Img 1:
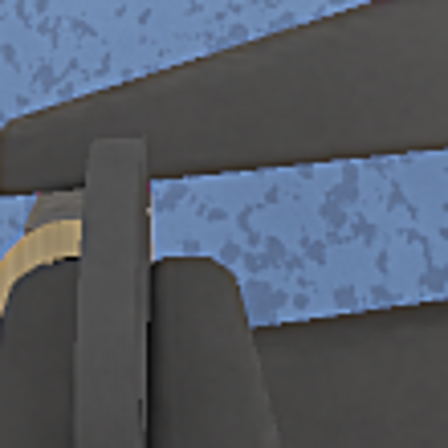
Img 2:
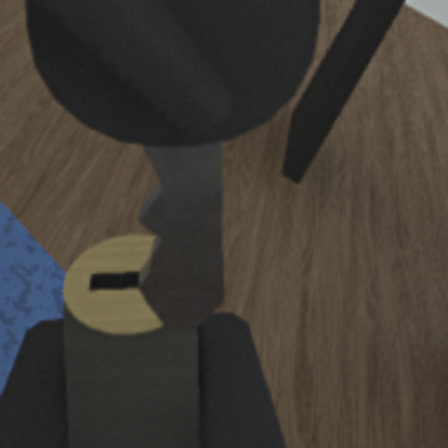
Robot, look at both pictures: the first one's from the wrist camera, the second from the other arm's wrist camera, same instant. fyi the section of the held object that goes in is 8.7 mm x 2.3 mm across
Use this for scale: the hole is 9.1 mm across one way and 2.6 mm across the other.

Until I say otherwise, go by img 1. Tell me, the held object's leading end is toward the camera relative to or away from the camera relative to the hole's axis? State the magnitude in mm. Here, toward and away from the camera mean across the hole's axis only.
toward, 6.8 mm

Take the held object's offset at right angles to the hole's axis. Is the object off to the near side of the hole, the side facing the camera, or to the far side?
near

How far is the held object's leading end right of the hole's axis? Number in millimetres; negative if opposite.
4.5

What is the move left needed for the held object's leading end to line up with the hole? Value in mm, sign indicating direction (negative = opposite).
4.5

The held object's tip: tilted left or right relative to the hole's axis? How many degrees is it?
0 deg
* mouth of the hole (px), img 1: (69, 318)
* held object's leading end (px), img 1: (140, 241)
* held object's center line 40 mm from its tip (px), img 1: (113, 428)
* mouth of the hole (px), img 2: (131, 280)
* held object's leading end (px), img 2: (181, 321)
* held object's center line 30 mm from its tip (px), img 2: (174, 40)
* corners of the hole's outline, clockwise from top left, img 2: (90, 273), (173, 270), (173, 287), (88, 291)
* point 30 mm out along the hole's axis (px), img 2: (122, 16)
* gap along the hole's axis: 0.1 mm
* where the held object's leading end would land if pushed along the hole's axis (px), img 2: (181, 322)
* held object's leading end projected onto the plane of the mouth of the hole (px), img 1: (140, 241)

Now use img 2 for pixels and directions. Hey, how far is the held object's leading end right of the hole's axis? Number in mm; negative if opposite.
5.1

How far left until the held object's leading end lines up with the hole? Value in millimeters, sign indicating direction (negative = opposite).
5.1
